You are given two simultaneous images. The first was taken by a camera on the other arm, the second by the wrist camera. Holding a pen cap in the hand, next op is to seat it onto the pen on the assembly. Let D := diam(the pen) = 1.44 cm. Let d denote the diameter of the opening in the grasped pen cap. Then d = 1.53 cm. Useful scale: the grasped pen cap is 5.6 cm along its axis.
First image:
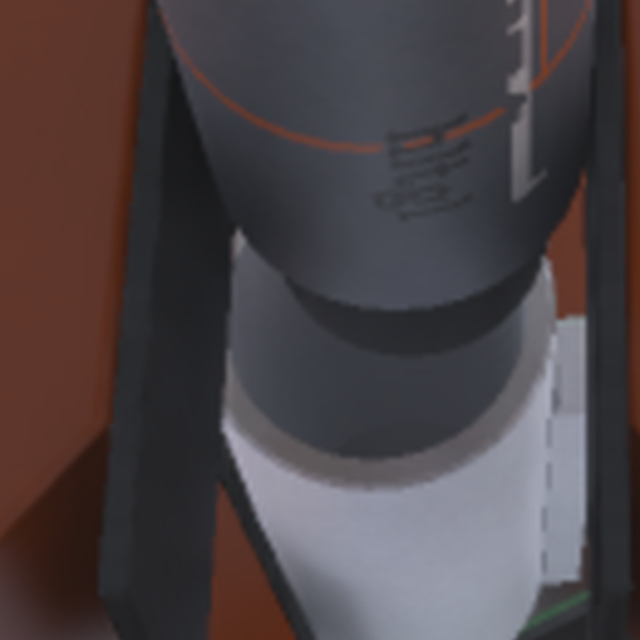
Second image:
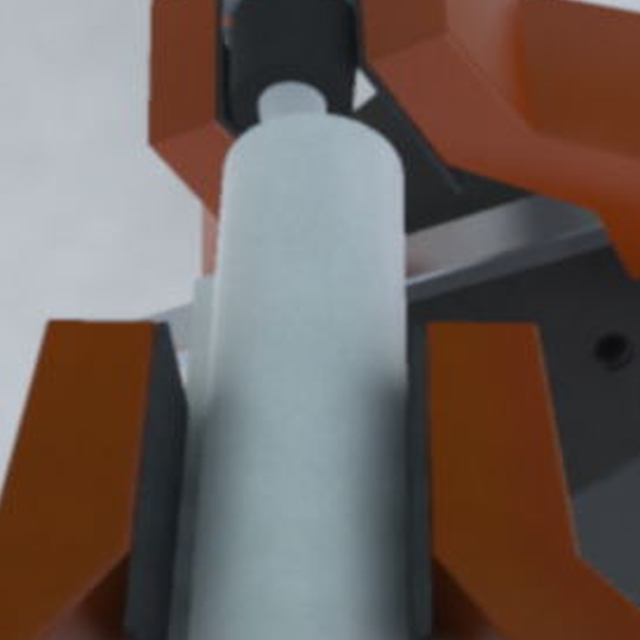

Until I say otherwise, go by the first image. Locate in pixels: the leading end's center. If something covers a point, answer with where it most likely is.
(375,311)

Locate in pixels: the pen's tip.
(418,277)

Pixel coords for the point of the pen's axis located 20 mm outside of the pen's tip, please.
(434,394)

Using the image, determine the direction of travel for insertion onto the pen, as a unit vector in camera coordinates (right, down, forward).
[0.00, -0.38, -0.92]

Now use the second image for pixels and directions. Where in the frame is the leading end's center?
(313,176)

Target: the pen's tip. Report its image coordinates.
(289,160)

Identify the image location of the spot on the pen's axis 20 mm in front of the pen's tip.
(282,321)

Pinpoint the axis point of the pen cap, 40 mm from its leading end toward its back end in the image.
(303,529)

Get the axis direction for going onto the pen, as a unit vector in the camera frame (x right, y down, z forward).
[0.01, -0.88, 0.48]

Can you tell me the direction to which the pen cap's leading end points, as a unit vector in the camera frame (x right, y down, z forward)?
[0.01, -0.87, 0.50]

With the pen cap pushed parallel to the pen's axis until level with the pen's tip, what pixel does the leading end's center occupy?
(314,160)

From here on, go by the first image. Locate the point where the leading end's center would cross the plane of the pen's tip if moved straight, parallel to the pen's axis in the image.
(372,298)

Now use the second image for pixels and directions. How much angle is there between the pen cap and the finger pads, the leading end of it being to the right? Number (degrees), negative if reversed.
0

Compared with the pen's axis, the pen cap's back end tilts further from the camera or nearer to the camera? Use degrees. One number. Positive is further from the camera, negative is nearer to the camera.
-1

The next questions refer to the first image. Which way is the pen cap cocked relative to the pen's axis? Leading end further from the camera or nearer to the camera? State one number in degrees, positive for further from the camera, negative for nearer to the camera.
-1

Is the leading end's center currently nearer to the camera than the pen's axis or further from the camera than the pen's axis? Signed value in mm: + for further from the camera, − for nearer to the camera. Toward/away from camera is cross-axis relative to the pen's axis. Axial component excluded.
-0.7

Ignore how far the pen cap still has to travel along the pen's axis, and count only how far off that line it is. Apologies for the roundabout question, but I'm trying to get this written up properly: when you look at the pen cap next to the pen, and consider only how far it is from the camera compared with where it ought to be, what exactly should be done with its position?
Move it farther from the camera
